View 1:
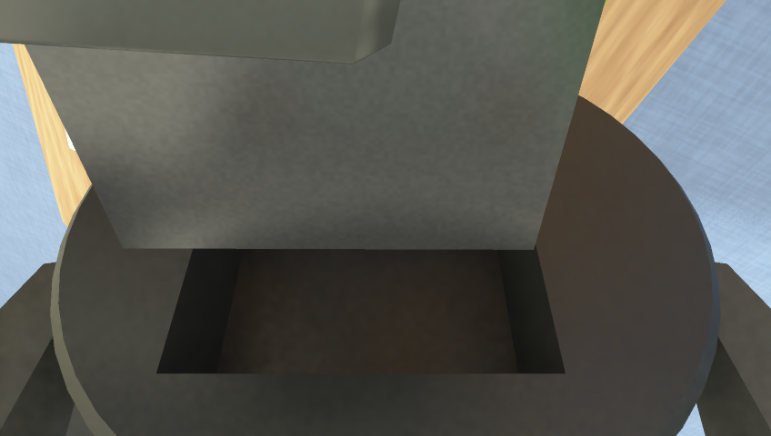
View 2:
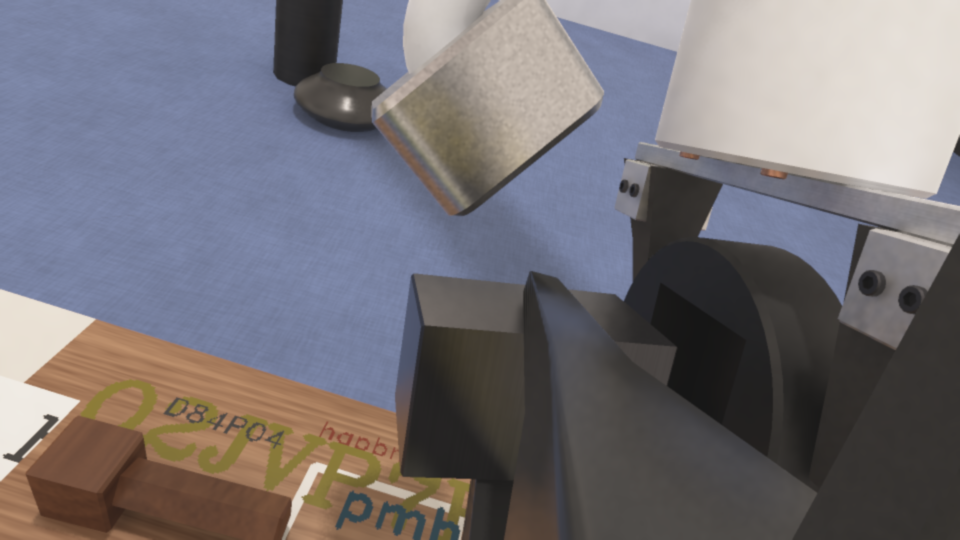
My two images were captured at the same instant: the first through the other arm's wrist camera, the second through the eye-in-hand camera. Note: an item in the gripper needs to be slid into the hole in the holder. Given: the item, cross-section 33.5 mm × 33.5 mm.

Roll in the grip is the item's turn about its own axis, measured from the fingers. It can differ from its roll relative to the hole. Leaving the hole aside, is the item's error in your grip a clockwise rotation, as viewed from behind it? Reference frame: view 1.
No
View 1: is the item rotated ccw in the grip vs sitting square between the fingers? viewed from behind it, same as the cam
yes
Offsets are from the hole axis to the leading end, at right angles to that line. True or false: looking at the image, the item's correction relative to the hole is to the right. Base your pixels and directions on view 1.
True
